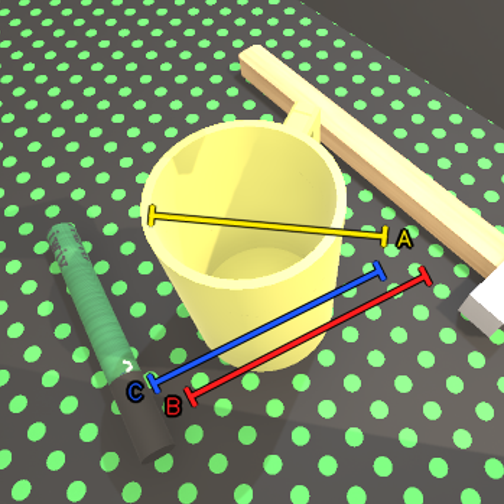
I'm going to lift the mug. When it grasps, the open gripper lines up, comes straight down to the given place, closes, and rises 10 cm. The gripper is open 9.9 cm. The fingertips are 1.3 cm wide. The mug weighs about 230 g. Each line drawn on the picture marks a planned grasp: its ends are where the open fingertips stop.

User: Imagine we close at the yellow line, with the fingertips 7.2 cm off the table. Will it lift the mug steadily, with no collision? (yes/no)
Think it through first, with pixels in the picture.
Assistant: Open fingertips: (151, 215) and (384, 236)
Way in: clear.
The fingers overlap it by 2.9 cm from their tips.
Width at the pads: 7.4 cm
Once gripped, the pads press on it head-on.
Weight: about 230 g
Center of mass: (262, 256), 0.0 cm horizontally from the middle of where it's gripped
The pads can hold that.
Answer: yes
